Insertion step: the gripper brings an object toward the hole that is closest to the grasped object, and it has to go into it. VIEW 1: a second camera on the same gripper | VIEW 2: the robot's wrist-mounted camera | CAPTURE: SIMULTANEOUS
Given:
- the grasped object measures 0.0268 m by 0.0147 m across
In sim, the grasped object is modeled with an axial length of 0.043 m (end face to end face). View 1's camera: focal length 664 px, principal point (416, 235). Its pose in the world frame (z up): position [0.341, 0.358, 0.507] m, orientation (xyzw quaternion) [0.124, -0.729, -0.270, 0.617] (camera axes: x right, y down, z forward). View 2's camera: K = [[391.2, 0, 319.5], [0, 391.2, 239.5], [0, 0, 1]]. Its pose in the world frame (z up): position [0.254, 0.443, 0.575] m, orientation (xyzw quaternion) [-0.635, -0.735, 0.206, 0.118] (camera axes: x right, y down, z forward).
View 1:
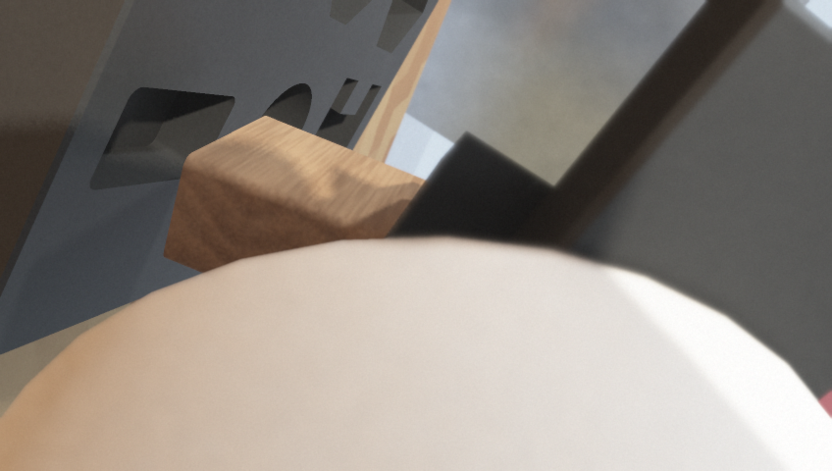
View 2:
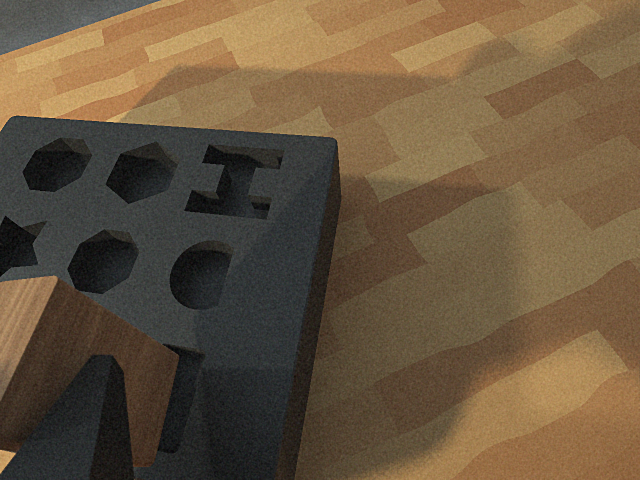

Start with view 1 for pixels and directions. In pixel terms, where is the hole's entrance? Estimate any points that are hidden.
(170, 138)
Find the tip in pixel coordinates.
(220, 180)
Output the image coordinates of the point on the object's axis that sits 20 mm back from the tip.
(352, 233)
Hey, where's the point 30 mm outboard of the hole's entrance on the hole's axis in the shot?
(338, 250)
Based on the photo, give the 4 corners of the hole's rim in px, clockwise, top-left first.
(134, 86), (238, 96), (197, 176), (85, 191)
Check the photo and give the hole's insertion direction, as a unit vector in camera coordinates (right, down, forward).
[-0.83, -0.55, 0.09]
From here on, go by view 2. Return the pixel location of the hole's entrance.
(167, 395)
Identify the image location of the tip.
(142, 406)
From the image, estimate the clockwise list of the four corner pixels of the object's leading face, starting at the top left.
(133, 356), (180, 353), (153, 467), (99, 466)
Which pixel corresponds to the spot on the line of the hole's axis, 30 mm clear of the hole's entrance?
(107, 381)
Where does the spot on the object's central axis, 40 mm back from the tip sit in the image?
(6, 353)
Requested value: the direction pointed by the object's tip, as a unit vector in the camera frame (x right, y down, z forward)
[0.24, 0.57, 0.79]
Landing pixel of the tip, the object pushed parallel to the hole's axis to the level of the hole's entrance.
(162, 409)
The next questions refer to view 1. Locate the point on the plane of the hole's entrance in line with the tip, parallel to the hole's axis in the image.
(156, 137)
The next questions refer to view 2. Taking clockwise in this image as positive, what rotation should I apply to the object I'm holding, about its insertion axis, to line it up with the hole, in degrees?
+9°
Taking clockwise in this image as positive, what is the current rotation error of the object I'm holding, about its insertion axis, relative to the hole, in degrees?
-9°
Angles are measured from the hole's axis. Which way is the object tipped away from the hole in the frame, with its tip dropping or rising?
dropping
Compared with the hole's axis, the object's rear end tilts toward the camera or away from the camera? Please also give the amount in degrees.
Away, 10 degrees
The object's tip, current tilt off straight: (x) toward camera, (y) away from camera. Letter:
x
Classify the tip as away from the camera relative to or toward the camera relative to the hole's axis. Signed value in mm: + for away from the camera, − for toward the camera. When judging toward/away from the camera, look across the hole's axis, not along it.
0.3
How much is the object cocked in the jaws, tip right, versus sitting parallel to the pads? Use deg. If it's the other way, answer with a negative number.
14
